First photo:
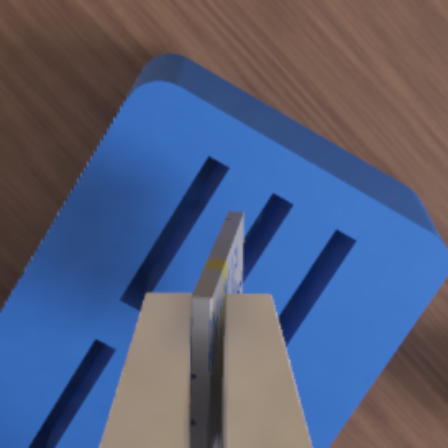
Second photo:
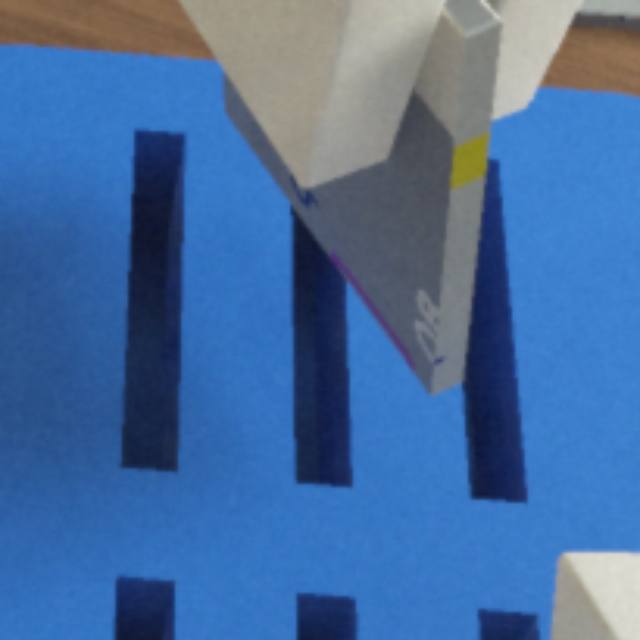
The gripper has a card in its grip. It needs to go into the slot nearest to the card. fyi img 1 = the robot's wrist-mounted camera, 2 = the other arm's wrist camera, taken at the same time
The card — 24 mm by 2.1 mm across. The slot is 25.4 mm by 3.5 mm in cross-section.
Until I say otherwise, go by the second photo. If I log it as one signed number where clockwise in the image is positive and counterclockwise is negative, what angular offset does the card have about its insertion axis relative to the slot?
-30°
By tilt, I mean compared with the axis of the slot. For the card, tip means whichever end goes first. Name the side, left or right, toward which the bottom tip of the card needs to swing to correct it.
left
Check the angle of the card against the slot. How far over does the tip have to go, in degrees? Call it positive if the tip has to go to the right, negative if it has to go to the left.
-8°
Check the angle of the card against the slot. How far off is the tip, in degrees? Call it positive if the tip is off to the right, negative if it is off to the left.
+8°
